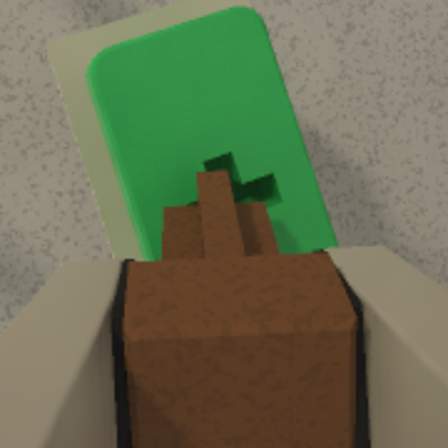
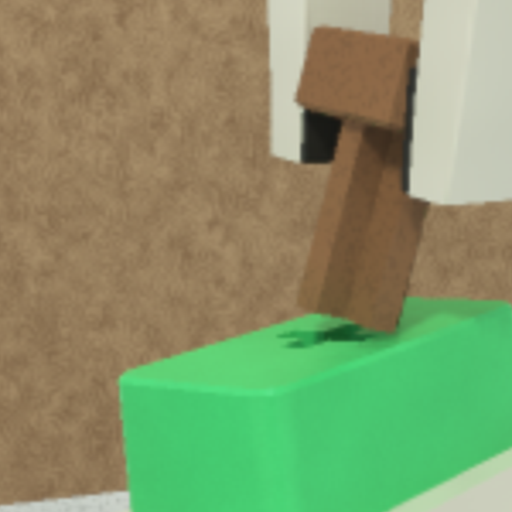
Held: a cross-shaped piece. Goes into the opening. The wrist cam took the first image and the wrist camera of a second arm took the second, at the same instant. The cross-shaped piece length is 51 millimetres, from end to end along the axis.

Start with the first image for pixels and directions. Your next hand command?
Tilt the cross-shaped piece's rear end 9° to the right and 18° toward the top of the picture, pivoting on its tip. Turn it 14° anticlockwise, as seen from its rear end. Shift the cross-shaped piece 5 mm to the right and 2 mm toward the top of the picture. Then push it straight in.
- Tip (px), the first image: (213, 217)
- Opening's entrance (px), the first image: (232, 204)
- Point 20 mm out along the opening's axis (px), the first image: (262, 223)
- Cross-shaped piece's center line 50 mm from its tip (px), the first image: (242, 420)
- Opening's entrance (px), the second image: (326, 335)
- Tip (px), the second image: (347, 316)
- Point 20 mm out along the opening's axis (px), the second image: (315, 228)
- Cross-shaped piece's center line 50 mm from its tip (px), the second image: (415, 53)
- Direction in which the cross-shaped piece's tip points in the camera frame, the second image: [-0.25, 0.96, -0.06]
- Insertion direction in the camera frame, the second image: [0.10, 0.99, -0.03]
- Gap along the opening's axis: 4 mm
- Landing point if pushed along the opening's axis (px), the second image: (349, 336)
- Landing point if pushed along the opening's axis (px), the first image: (209, 214)
